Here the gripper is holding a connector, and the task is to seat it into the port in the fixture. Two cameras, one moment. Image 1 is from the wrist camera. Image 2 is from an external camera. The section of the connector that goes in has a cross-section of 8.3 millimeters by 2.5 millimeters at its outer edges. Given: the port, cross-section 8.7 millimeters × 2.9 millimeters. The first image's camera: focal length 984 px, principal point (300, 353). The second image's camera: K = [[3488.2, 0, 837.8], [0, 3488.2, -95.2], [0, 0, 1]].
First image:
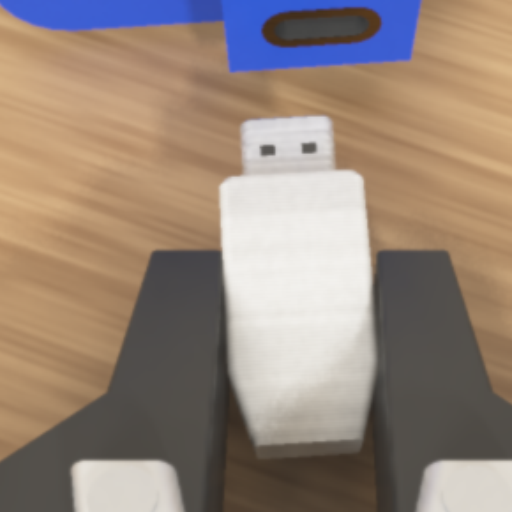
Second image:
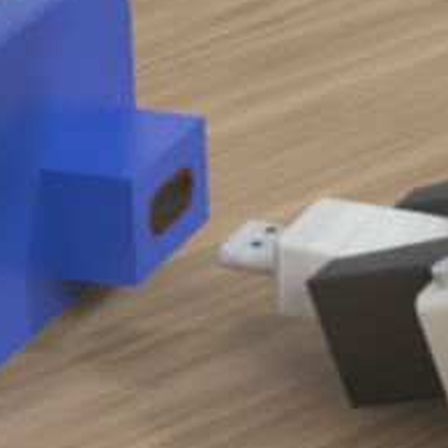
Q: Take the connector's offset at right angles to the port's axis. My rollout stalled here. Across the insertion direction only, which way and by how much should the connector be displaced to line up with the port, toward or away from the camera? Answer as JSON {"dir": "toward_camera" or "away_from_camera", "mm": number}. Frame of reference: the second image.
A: {"dir": "away_from_camera", "mm": 2.6}
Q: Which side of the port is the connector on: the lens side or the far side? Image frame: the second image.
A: the lens side
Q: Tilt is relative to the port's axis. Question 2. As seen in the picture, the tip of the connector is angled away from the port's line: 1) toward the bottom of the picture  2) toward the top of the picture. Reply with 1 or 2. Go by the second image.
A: 2
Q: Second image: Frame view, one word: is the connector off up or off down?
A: down
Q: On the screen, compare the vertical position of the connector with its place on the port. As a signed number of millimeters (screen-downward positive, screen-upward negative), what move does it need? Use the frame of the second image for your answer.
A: -3.5 mm
